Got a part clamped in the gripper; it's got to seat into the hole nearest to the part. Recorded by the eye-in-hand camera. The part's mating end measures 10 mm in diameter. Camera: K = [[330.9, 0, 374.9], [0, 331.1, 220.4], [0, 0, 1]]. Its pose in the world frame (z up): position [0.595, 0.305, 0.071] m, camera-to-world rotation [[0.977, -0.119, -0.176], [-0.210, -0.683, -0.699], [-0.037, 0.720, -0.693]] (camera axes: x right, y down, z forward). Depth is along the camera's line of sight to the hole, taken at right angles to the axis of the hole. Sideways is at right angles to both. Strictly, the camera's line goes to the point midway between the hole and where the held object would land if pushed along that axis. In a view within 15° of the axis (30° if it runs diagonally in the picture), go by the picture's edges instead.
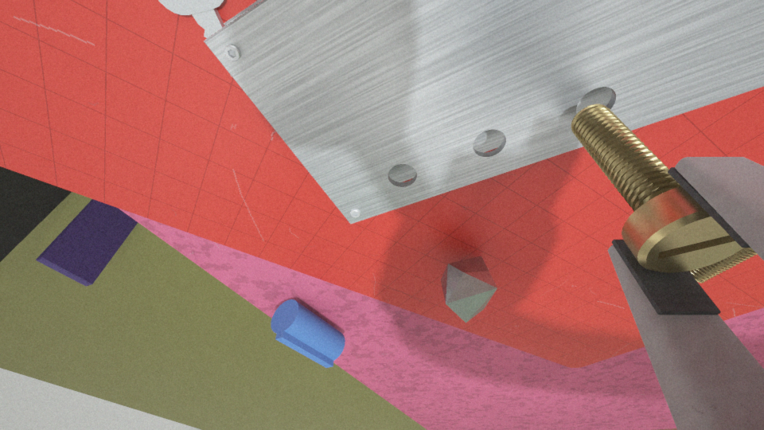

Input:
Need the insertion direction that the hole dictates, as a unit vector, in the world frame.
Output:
[0.00, 0.00, -1.00]

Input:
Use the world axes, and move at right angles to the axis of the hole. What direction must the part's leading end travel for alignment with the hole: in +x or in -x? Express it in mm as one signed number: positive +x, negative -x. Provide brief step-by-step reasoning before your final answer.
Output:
Move right ≈ 3.4 mm, along [0.77, 0.64, 0.00]
Move away from the camera ≈ 1.6 mm, along [0.64, -0.77, 0.00]
x: 3.4 × 0.77 + 1.6 × 0.64 = 3.6 mm
Final answer: +3.6

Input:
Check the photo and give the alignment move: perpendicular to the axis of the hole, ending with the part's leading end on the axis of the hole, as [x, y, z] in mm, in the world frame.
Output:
[3.7, 1.0, 0.0]

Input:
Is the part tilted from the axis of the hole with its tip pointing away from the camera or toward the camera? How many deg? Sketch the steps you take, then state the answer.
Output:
If it were straight, the part would be seen about 40° from end-on
It's seen about 42° from end-on
Its back end leans 42 - 40 = 2° away from the camera, so its tip points toward the camera
Final answer: toward, 2°

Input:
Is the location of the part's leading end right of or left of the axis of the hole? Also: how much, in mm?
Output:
left, 3.4 mm

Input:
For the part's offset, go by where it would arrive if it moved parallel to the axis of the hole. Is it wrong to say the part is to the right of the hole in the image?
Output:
Yes

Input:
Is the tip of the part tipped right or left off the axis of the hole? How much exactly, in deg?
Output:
left, 1°

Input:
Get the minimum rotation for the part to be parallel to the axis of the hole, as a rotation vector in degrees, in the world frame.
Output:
[0, -2, 0]
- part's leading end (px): [589, 119]
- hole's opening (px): [595, 104]
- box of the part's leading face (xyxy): [570, 103, 608, 134]
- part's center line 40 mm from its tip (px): [680, 224]
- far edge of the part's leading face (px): [597, 129]
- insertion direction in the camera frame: [0.04, -0.72, 0.69]
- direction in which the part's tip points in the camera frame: [0.00, -0.72, 0.69]
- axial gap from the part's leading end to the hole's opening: 5.7 mm
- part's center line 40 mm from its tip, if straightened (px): [673, 223]
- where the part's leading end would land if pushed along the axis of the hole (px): [581, 109]
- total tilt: 2°
